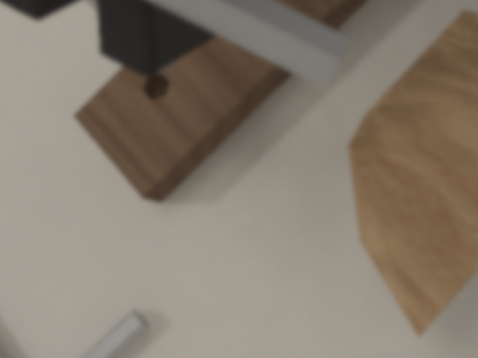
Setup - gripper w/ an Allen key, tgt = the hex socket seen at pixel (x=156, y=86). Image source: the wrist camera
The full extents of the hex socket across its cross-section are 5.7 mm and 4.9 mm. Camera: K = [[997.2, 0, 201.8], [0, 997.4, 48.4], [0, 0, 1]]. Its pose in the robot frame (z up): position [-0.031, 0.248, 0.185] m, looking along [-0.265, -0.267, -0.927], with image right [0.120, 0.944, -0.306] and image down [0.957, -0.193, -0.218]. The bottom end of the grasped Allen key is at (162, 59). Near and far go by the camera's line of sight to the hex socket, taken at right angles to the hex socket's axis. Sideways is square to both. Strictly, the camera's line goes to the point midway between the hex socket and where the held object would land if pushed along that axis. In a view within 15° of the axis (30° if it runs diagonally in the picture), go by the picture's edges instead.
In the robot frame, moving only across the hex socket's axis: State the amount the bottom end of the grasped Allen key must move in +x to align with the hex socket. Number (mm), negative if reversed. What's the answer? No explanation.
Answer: -1.6
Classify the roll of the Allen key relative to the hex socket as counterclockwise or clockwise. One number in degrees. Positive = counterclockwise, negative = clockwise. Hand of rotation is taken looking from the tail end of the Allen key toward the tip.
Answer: +19
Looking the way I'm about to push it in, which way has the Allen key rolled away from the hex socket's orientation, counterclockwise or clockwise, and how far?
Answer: Counterclockwise, 19°.
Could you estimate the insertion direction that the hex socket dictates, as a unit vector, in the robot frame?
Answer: [0.00, 0.00, -1.00]
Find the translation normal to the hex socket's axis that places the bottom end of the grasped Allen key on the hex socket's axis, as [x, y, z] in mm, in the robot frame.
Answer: [-1.6, -9.6, 0.0]
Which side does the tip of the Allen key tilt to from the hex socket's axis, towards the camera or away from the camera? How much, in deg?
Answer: Can't tell exactly from this view: probably between 6° away and 56° away. A closer look or another angle would help.
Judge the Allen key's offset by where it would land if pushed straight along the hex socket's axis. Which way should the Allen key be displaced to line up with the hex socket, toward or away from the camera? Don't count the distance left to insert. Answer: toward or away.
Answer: away
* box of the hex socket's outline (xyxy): [143, 72, 169, 99]
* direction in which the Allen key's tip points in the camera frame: [0.09, 0.16, 0.98]
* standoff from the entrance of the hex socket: 23.1 mm
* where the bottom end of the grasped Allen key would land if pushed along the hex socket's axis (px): (204, 84)
